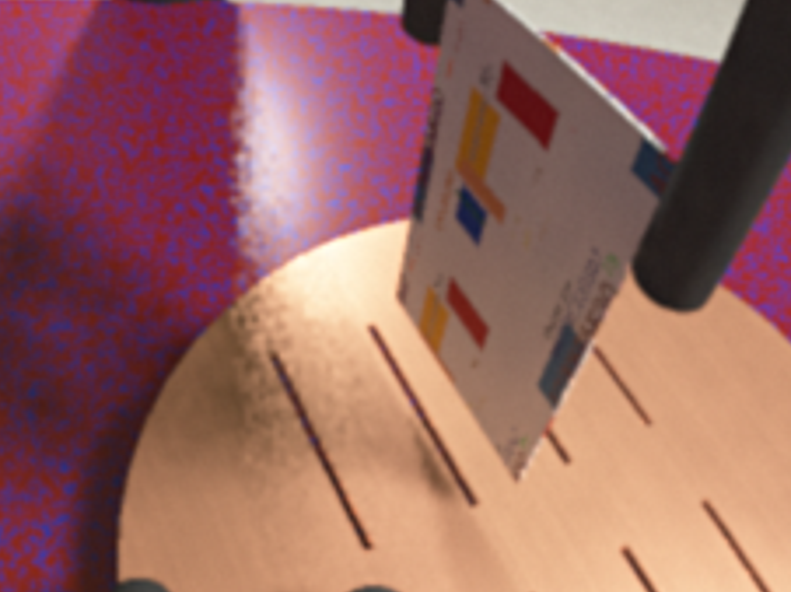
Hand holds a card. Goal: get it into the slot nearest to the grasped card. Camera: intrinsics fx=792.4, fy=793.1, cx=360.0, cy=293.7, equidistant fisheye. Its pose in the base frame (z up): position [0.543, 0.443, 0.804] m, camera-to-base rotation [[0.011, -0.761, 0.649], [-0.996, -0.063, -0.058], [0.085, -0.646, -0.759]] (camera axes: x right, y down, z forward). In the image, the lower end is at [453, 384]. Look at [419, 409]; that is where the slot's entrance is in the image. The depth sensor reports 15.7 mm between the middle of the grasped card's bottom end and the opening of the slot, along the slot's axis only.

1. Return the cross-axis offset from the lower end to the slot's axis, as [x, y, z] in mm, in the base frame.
[3.2, 5.3, 0.0]
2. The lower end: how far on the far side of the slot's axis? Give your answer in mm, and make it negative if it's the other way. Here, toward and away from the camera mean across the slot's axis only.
-1.6
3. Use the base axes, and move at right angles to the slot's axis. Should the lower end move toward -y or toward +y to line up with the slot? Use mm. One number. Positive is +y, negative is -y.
5.3
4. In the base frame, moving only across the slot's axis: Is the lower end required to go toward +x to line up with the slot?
Yes
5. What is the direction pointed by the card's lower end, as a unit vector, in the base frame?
[0.00, 0.00, -1.00]
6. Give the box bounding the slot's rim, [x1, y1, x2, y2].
[367, 324, 477, 504]
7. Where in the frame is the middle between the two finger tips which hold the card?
[534, 140]
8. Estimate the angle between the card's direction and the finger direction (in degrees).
0
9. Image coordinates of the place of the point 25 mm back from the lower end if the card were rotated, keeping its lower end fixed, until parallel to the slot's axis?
[476, 313]
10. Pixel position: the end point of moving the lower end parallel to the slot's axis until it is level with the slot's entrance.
[441, 421]
